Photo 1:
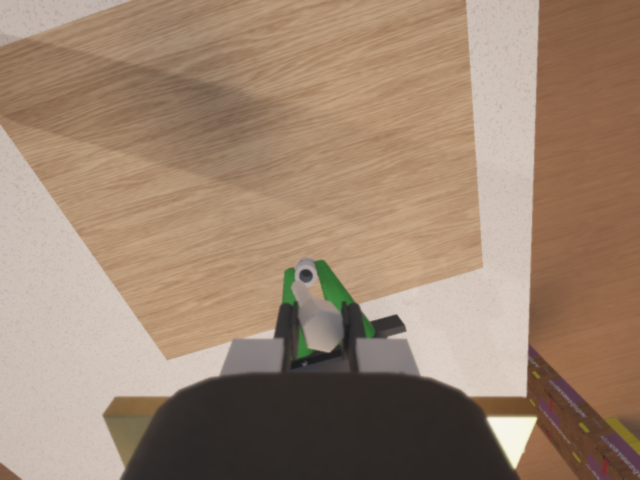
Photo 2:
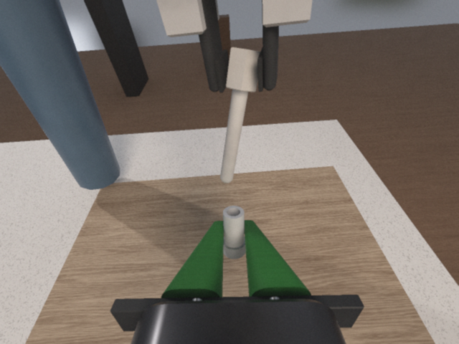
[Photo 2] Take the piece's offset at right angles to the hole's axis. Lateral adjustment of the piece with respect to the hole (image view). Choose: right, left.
Right

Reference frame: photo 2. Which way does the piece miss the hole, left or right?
left

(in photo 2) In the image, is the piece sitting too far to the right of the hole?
No

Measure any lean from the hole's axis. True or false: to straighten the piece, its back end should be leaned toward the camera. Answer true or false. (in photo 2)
false

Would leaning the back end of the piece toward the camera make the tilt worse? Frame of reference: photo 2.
Yes

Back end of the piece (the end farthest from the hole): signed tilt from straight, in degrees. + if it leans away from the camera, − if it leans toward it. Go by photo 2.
-5°

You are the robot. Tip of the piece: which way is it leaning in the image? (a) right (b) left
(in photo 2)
b

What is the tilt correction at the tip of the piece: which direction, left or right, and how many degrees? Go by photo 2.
Right, 10°
